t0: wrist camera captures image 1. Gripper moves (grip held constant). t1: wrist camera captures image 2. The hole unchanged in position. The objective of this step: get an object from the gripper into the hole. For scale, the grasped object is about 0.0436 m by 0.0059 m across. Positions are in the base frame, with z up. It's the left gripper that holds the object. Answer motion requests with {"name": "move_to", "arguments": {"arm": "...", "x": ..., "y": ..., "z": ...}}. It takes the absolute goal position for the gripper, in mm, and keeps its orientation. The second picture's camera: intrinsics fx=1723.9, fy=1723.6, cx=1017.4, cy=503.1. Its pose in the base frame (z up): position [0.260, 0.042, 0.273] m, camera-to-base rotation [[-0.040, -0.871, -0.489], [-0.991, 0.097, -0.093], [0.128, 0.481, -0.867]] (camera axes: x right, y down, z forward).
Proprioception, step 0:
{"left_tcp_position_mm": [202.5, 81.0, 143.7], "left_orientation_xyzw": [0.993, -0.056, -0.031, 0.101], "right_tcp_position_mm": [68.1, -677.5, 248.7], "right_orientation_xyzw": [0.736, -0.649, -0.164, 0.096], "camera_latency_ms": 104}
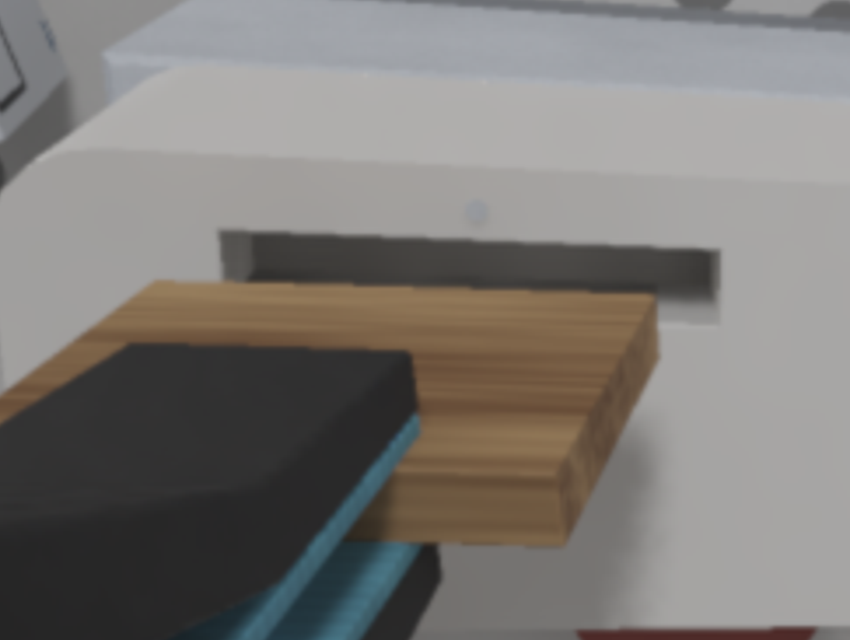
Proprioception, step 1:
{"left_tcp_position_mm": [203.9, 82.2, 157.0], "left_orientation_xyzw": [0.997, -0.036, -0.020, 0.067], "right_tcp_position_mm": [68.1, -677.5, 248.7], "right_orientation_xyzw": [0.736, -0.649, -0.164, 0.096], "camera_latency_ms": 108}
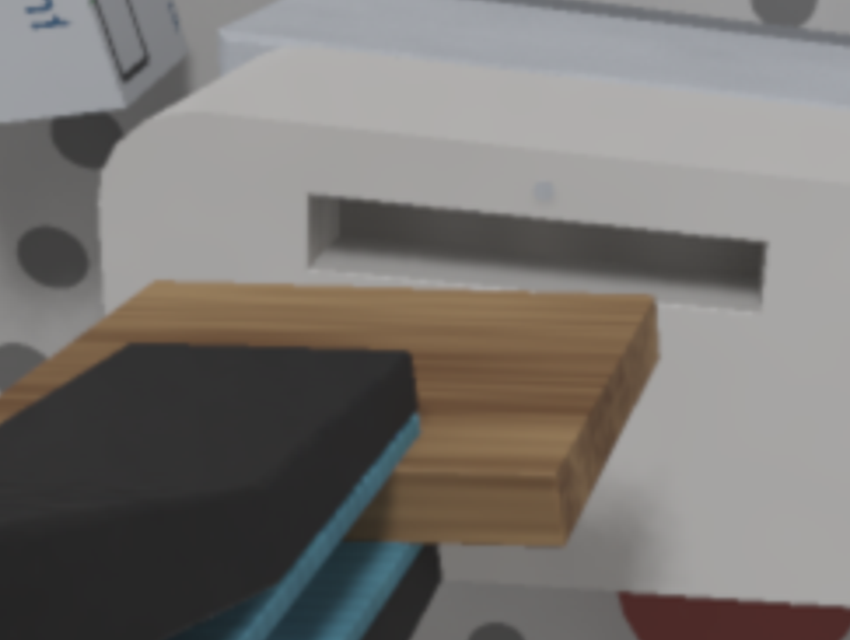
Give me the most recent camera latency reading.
108 ms
